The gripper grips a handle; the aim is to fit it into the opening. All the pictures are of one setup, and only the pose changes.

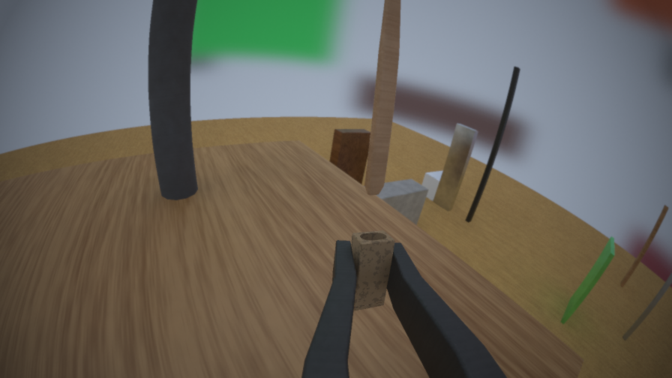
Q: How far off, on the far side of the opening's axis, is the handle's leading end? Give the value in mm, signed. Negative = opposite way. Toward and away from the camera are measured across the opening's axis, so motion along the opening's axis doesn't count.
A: -1.1

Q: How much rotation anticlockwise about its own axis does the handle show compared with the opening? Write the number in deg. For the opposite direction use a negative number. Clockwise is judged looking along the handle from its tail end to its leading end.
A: 8
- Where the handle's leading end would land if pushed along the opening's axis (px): (368, 236)

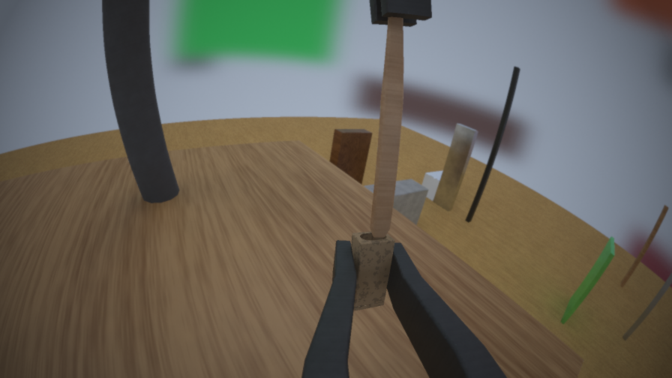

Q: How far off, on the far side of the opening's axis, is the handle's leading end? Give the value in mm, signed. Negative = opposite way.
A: -4.8

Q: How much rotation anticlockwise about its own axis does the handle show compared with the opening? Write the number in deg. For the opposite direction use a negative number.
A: -8

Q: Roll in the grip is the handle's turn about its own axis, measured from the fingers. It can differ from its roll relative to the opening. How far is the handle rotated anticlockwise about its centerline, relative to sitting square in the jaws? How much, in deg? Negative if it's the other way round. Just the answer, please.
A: 0
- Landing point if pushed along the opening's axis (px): (378, 241)

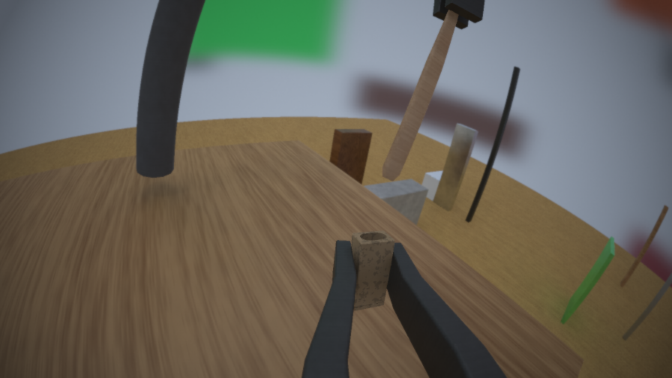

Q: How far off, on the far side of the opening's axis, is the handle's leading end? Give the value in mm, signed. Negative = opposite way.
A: 3.5

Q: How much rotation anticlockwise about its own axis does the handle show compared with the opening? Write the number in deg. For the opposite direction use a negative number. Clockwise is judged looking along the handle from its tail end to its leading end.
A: 1

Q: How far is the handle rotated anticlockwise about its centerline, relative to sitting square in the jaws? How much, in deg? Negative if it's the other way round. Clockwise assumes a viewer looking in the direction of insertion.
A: 9
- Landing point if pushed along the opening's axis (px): (381, 234)
